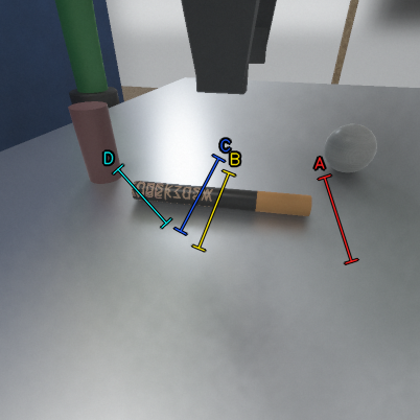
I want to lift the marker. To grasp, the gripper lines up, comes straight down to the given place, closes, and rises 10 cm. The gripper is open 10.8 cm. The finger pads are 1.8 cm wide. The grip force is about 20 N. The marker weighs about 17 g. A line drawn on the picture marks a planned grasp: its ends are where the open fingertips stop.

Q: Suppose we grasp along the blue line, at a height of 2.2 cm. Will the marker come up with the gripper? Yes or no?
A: No
